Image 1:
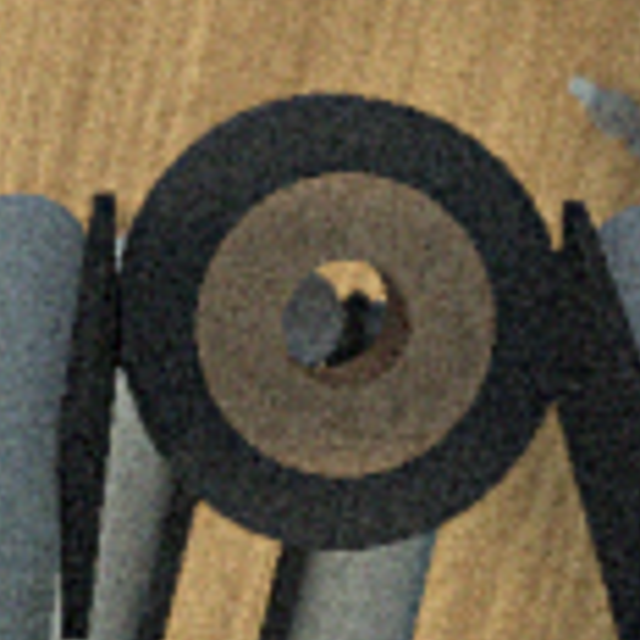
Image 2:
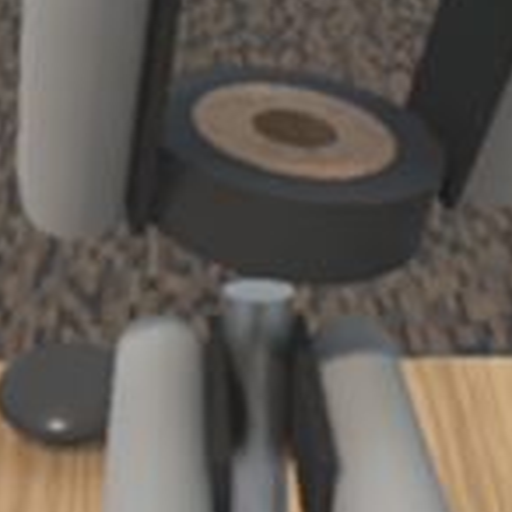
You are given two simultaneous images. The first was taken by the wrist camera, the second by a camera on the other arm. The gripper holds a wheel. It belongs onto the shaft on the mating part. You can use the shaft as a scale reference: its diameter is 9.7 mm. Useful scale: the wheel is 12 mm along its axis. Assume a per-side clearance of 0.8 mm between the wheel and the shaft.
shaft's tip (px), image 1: (295, 315)
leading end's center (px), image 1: (325, 306)
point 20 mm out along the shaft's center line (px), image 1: (308, 282)
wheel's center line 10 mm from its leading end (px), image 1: (342, 321)
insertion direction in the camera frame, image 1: [-0.04, 0.23, 0.97]
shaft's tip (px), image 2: (258, 290)
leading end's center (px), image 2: (277, 208)
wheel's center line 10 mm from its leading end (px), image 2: (291, 142)
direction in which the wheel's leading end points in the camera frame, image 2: [-0.15, 0.85, 0.51]
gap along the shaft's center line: 11.6 mm
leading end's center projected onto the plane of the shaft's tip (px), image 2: (275, 290)
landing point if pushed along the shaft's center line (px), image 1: (317, 324)

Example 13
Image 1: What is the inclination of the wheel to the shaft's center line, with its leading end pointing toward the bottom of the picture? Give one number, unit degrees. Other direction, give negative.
-16

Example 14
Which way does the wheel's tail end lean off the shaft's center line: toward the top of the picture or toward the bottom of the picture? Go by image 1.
down

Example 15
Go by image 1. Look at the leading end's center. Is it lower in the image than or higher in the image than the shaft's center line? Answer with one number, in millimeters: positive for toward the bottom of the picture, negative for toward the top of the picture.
0.9

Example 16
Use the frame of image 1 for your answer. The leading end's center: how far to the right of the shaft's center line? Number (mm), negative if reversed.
2.2

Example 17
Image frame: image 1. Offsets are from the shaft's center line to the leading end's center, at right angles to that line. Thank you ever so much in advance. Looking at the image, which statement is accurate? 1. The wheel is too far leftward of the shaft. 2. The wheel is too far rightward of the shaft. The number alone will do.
2

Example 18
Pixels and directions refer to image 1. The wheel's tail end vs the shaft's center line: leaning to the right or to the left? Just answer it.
right

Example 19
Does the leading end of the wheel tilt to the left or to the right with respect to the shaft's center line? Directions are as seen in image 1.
left

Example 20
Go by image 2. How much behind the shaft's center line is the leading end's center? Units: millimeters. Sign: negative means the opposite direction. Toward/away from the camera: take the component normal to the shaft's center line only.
-0.2
